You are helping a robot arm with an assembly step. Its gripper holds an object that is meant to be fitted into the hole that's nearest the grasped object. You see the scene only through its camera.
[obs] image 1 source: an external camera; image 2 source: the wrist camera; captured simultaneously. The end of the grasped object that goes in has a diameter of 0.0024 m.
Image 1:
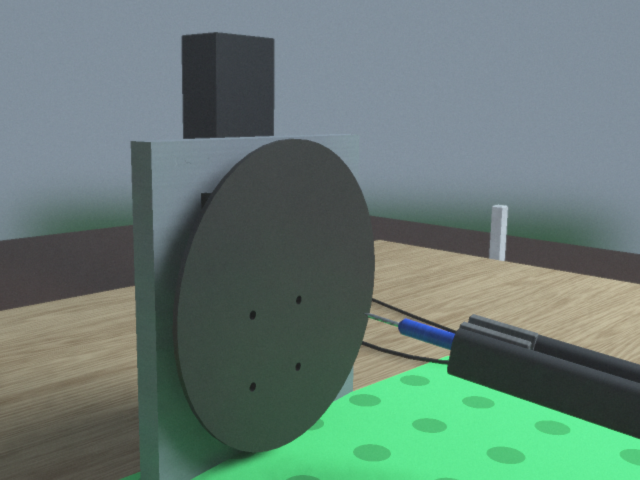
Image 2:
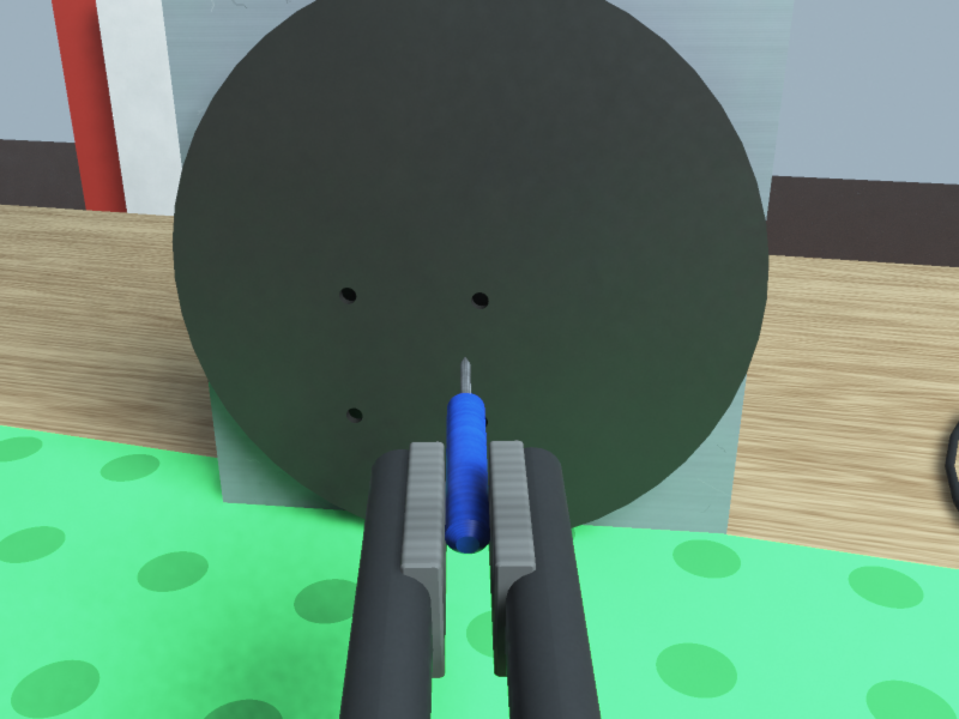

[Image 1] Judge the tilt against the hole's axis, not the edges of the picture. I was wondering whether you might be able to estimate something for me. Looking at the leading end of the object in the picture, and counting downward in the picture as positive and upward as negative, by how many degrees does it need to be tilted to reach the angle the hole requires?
+5.7°
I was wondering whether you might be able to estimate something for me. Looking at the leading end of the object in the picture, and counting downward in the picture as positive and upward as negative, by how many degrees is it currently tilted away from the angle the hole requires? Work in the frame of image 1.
-5.7°
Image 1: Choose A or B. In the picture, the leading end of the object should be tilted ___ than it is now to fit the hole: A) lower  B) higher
A
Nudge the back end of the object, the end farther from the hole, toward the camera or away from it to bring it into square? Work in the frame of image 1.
Toward the camera
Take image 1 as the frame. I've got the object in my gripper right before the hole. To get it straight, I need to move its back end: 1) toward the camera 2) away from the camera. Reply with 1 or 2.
1
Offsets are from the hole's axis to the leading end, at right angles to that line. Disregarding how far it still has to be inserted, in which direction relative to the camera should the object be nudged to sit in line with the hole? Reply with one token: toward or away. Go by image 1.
toward
